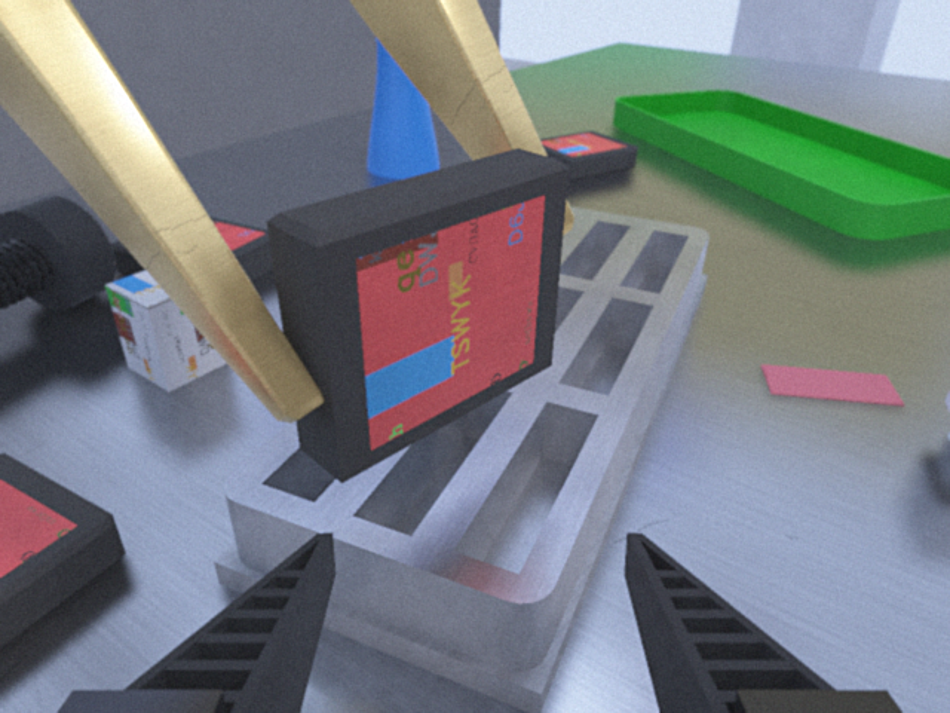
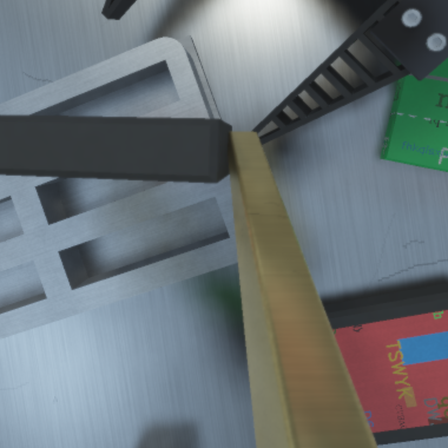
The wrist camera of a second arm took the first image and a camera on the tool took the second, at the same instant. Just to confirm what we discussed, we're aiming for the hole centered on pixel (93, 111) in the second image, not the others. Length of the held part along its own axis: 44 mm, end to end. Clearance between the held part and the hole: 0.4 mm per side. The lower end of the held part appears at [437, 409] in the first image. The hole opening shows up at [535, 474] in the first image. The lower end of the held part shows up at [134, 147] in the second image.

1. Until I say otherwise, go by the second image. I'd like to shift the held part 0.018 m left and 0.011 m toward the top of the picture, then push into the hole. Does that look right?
Not yet. Twist the held part 21.7 deg counterclockwise, as seen from its rear end. Then make that move, and guide it straight in.

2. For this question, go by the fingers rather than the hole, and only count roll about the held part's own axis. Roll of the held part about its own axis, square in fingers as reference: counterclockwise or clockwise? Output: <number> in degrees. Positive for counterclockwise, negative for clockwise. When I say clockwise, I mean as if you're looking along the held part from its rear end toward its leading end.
-1.2
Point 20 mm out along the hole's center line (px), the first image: [541, 397]
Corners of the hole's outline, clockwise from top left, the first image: [546, 401], [599, 415], [519, 574], [453, 551]
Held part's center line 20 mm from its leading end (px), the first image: [435, 318]
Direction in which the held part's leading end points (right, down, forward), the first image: [-0.02, 0.85, 0.53]
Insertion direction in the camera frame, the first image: [-0.02, 0.85, 0.53]
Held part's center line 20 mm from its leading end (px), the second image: [115, 147]
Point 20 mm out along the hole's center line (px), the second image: [72, 107]
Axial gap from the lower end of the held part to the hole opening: 0.020 m
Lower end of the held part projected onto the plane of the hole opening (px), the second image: [149, 146]
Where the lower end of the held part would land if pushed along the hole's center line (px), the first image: [438, 490]
